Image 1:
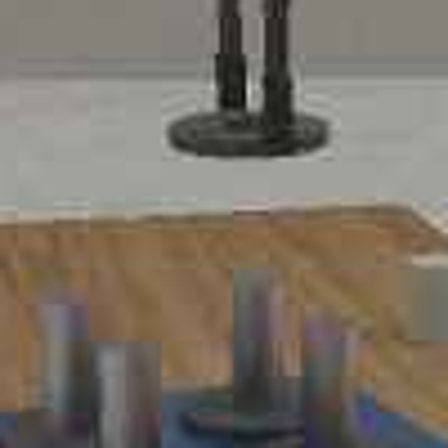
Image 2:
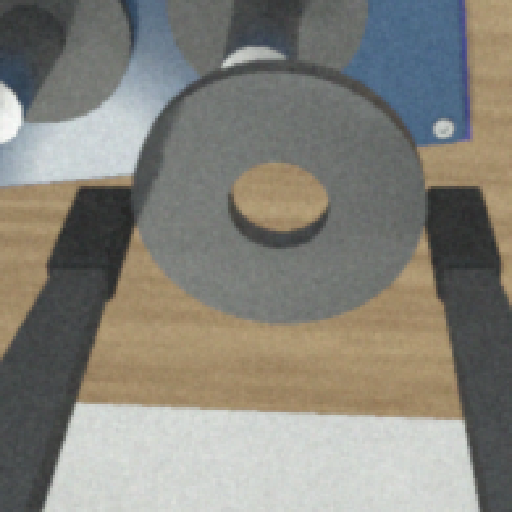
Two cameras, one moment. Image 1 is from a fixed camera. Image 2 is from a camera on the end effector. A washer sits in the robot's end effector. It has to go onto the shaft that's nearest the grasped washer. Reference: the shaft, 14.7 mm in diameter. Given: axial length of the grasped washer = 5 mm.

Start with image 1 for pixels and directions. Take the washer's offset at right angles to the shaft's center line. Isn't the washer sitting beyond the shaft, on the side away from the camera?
Yes
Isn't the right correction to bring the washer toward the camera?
Yes
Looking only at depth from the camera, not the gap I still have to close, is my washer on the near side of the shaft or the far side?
It's on the far side.
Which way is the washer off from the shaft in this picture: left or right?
left
